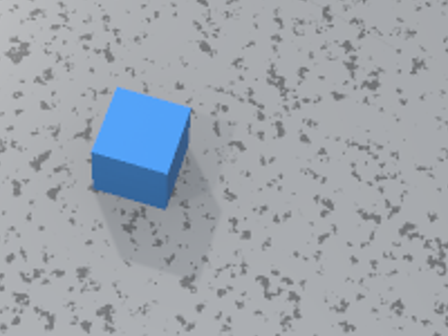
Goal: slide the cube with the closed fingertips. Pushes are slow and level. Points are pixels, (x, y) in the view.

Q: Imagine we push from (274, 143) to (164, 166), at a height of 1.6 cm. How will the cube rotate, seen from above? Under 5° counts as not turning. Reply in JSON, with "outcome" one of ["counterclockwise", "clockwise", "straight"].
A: {"outcome": "clockwise"}

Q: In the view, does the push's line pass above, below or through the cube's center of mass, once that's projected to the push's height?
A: Below it

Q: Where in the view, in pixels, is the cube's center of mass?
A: (141, 148)
